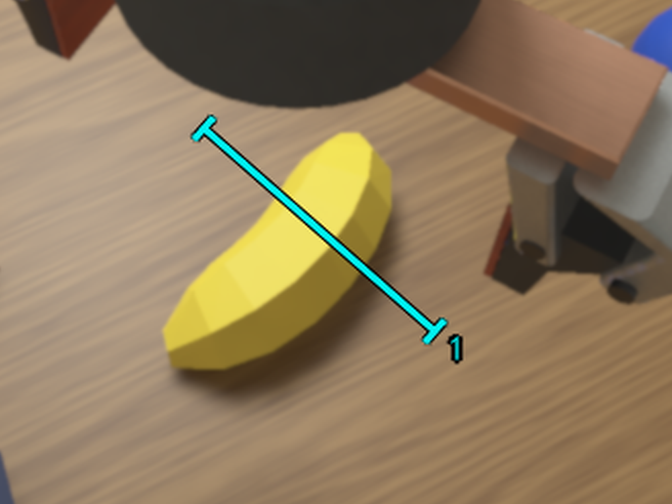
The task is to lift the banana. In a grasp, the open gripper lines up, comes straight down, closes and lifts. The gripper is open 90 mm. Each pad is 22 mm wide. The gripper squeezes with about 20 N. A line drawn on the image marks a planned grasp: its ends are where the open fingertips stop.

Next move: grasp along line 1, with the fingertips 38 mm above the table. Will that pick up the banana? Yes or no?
No
